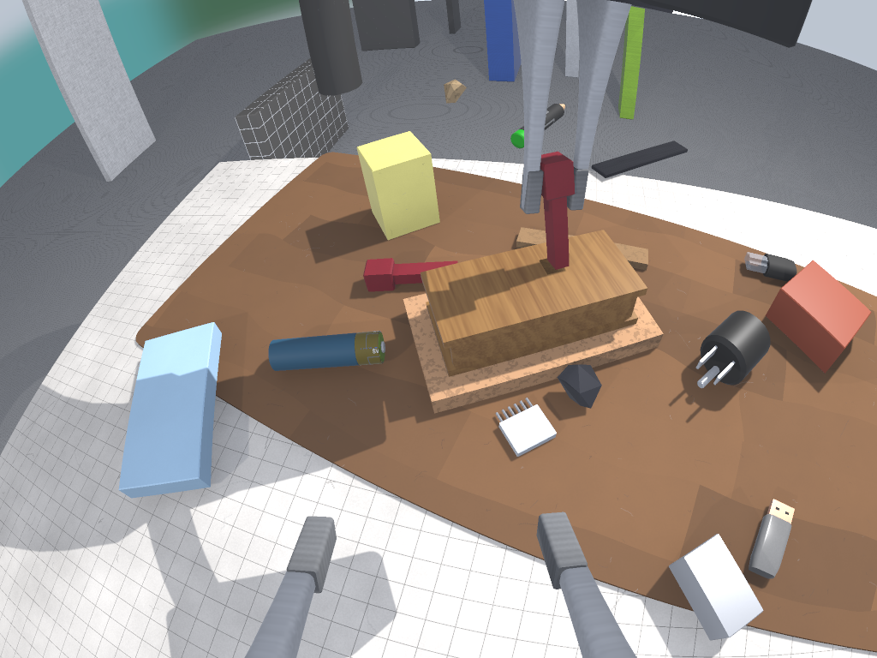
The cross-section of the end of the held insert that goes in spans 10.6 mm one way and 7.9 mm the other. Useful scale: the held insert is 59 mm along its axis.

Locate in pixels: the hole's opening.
(550, 265)
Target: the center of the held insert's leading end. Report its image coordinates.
(558, 263)
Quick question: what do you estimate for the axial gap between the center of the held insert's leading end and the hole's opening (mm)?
1.3 mm
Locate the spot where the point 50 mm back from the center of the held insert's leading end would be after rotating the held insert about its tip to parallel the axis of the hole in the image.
(565, 183)
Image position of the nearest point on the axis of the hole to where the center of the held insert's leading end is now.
(551, 263)
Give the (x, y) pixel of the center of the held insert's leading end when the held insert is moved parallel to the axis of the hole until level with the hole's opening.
(558, 264)
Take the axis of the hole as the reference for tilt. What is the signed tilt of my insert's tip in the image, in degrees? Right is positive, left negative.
7°
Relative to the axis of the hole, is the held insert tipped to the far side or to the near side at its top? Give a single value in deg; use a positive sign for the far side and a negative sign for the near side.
9
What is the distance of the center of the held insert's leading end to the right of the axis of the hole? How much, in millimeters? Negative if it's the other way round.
3.7
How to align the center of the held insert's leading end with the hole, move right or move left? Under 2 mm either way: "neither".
Left
